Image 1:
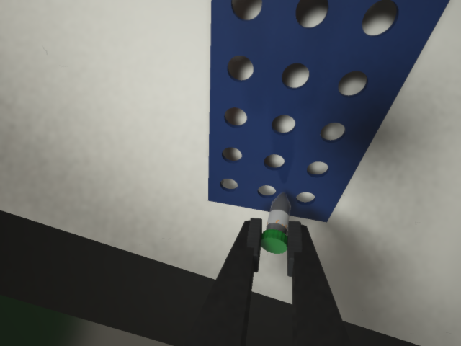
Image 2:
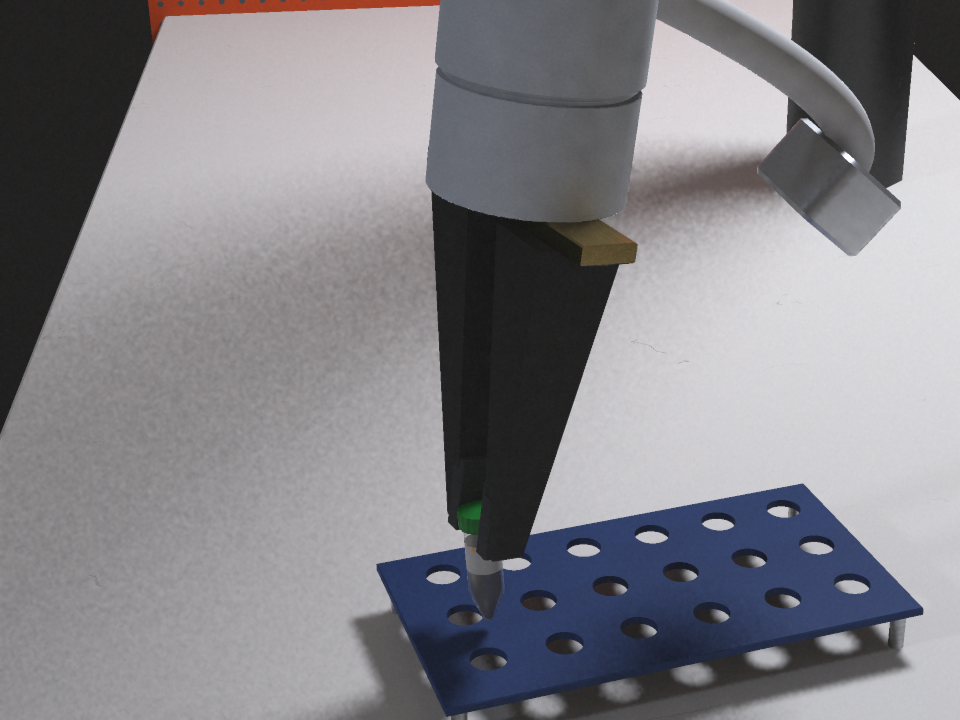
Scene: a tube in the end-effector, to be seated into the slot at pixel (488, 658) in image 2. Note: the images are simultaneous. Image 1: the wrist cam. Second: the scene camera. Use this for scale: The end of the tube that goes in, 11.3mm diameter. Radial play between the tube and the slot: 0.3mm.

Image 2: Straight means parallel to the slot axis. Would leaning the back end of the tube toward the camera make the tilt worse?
No
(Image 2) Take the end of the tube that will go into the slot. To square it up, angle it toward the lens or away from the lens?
Away from the lens
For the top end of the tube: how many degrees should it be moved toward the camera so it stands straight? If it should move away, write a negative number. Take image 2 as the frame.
+6.0°
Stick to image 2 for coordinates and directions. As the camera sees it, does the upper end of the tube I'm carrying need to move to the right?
Yes
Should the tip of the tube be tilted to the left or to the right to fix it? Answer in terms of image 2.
The tip should be tilted to the left.
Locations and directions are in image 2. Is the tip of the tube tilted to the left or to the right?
The tip is tilted to the right.
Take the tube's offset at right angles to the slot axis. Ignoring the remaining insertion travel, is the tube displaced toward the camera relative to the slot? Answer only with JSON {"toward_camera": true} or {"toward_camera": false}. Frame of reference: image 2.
{"toward_camera": false}
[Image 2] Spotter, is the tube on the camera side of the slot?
No
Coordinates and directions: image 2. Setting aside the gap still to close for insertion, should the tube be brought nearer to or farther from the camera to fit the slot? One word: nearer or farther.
nearer
